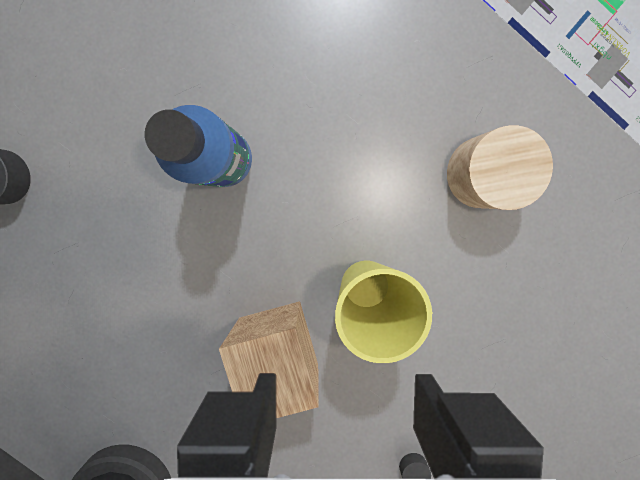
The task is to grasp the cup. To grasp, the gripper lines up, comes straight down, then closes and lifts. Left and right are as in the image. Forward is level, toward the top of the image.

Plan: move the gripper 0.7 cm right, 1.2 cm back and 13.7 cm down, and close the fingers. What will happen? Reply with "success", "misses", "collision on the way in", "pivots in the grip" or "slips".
success

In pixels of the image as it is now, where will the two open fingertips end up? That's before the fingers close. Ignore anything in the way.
[306, 315] and [374, 315]

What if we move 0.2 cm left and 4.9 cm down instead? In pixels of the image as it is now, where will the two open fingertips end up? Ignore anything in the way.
[283, 346] and [383, 346]

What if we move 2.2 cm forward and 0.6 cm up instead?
[274, 345] and [419, 346]

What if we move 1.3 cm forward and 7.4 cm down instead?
[291, 305] and [379, 305]

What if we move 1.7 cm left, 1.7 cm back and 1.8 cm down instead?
[238, 416] and [357, 416]
